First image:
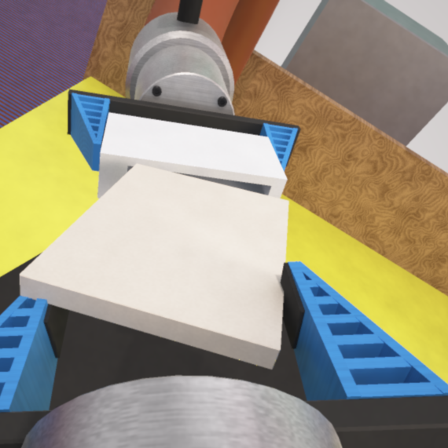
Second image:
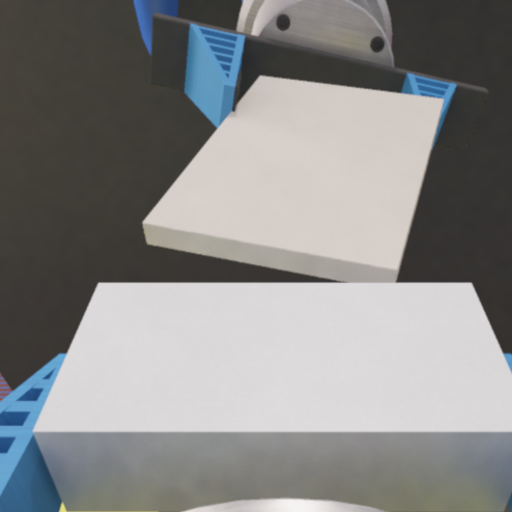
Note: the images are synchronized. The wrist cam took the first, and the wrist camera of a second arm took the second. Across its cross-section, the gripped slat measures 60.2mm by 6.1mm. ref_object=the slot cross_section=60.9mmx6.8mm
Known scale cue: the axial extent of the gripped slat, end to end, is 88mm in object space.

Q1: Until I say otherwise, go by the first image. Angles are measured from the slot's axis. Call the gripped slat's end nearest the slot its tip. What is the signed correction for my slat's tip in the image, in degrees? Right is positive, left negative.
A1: -13°
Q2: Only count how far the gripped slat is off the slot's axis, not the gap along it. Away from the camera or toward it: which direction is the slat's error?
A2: Toward the camera.
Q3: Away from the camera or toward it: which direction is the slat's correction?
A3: Away from the camera.
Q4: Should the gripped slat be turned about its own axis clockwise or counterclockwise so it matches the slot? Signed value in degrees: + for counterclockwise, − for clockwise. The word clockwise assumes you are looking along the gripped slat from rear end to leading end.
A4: -1
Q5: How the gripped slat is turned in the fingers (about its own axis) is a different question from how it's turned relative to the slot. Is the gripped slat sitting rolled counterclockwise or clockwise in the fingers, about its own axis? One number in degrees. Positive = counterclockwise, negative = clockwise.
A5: -12
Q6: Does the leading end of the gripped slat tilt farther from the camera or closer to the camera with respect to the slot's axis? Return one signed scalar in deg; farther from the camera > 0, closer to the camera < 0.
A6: 13
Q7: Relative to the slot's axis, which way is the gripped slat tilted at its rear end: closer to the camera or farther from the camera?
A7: closer
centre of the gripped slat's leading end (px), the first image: (209, 188)
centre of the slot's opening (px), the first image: (199, 183)
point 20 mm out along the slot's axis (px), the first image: (203, 209)
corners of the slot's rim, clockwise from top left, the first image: (127, 165), (271, 185), (266, 199), (126, 180)
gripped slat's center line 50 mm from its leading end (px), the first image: (180, 246)
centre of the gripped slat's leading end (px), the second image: (264, 256)
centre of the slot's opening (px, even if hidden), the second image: (271, 311)
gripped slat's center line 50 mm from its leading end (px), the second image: (319, 152)
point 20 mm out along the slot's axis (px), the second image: (273, 263)
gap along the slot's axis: 14 mm
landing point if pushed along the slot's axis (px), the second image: (262, 289)
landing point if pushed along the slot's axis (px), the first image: (206, 171)
